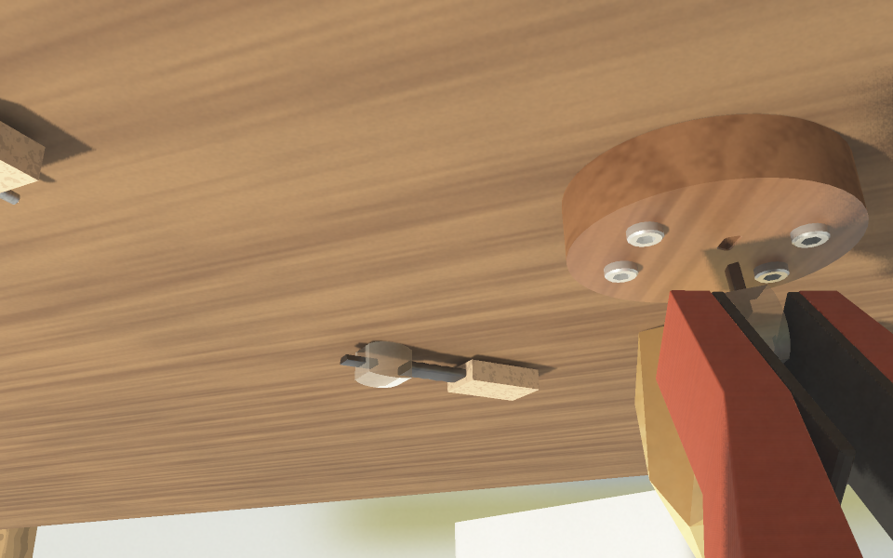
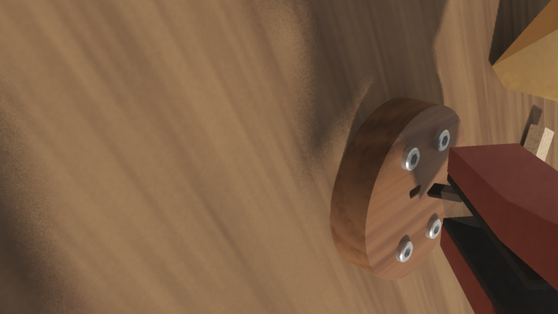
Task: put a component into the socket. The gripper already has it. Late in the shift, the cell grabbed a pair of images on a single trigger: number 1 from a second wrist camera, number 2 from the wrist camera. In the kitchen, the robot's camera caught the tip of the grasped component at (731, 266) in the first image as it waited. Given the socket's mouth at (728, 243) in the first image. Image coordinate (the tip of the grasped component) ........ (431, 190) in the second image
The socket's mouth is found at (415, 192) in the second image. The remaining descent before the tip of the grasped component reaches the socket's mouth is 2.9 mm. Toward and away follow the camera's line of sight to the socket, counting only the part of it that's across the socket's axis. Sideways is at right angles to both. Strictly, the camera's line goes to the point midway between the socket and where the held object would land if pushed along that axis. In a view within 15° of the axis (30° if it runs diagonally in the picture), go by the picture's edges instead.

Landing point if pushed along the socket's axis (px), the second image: (419, 186)
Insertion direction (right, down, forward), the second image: [-0.71, -0.27, 0.65]
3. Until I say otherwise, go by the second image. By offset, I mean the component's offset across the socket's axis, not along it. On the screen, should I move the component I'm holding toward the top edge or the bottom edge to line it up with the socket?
bottom
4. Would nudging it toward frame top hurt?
Yes
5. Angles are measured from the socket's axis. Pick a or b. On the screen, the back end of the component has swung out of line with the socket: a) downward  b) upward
b
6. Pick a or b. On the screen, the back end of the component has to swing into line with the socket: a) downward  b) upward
a
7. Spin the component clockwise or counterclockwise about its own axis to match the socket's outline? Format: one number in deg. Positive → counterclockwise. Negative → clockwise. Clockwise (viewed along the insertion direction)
-13
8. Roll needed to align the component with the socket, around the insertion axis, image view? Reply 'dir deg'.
cw 13
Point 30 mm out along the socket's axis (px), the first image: (765, 453)
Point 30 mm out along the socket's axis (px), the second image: (553, 241)
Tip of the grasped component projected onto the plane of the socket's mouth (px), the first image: (727, 248)
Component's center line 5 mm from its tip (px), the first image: (740, 299)
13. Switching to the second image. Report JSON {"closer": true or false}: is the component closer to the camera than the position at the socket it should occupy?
{"closer": false}
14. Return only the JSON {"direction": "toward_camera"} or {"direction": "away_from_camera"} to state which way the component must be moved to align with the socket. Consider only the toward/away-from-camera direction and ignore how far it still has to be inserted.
{"direction": "toward_camera"}
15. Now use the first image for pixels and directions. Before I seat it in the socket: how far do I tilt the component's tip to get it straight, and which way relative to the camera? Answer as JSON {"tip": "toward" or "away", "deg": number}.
{"tip": "away", "deg": 7}
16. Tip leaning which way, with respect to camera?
Toward the camera.
